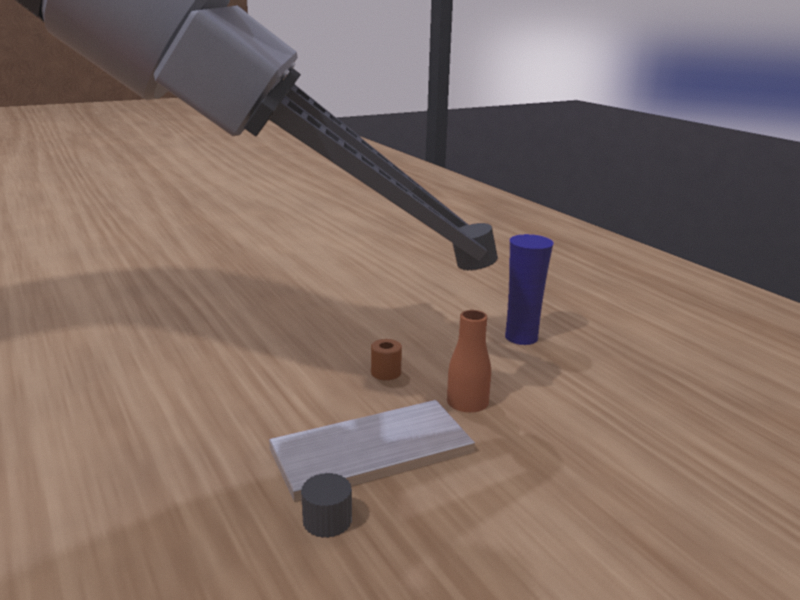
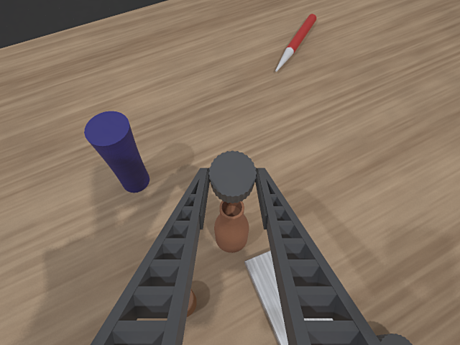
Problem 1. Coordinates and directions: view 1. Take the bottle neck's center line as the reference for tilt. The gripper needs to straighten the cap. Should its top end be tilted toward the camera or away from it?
away
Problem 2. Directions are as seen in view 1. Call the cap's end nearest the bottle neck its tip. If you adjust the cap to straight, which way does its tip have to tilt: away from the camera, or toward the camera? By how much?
Toward the camera, 3 degrees
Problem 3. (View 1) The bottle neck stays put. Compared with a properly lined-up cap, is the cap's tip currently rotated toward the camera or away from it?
The tip is rotated 3° away from the camera.
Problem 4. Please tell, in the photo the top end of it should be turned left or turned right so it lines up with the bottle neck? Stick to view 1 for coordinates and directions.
right
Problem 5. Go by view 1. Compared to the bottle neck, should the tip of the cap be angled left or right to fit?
Left.
